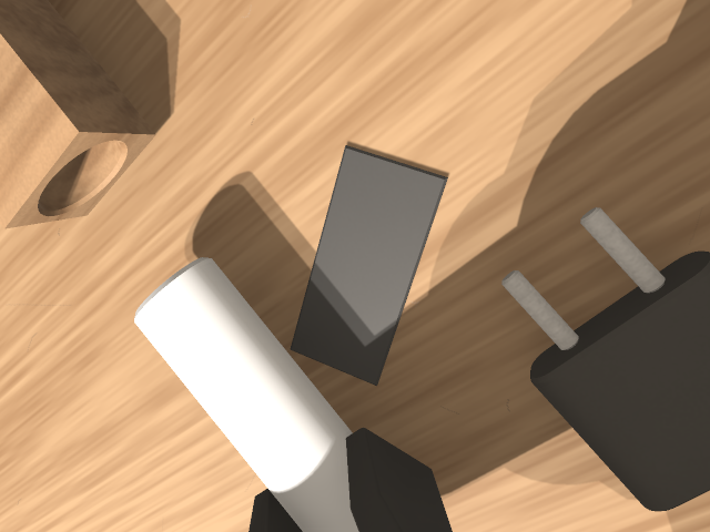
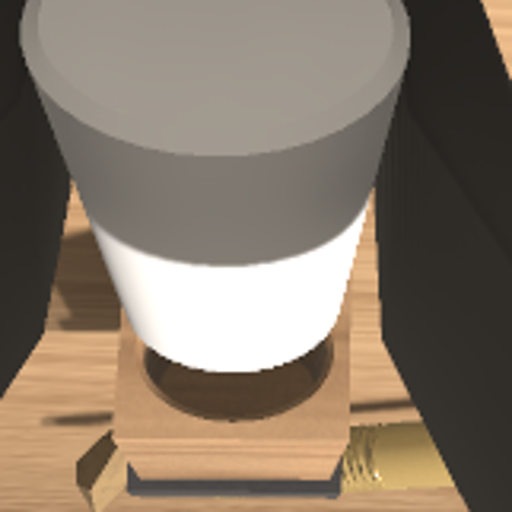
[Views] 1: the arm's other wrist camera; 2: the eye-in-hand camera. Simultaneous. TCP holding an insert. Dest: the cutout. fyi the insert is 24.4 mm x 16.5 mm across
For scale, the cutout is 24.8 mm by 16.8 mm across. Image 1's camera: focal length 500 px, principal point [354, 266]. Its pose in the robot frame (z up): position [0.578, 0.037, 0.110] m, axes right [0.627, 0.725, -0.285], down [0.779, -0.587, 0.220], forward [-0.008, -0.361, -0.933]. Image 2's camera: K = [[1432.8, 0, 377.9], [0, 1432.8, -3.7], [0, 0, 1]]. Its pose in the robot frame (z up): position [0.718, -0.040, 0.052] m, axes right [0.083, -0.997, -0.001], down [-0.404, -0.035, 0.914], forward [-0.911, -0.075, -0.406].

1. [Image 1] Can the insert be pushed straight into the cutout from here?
Yes. It's lined up and straight, so push it straight in.
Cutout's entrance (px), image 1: [83, 179]
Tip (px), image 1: [170, 286]
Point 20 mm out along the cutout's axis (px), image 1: [138, 248]
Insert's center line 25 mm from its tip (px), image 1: [239, 372]
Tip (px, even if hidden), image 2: [232, 300]
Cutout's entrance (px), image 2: [235, 350]
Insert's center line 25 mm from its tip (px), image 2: [229, 246]
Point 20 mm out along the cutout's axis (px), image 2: [233, 320]
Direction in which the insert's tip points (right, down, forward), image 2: [-0.08, 0.40, 0.91]
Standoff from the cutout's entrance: 31 mm
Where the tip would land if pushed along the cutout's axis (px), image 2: [234, 349]
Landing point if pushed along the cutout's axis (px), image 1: [84, 179]
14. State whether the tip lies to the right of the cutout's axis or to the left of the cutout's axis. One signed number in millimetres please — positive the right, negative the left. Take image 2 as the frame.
0
